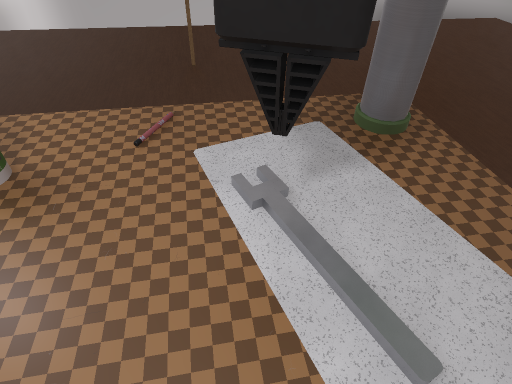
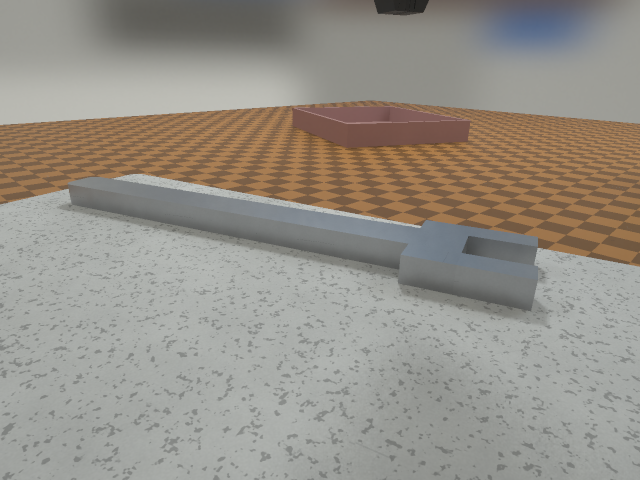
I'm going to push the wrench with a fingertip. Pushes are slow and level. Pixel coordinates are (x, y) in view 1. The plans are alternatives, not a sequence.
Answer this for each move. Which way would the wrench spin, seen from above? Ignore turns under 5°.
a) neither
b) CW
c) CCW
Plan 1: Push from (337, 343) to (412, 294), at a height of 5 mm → c
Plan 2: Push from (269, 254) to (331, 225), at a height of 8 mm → b
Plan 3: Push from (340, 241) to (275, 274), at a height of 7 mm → b
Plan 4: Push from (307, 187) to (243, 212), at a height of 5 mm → c
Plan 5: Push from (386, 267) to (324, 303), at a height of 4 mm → b
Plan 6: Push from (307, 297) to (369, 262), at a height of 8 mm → c
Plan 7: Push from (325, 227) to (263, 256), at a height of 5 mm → c
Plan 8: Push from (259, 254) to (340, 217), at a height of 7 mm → b
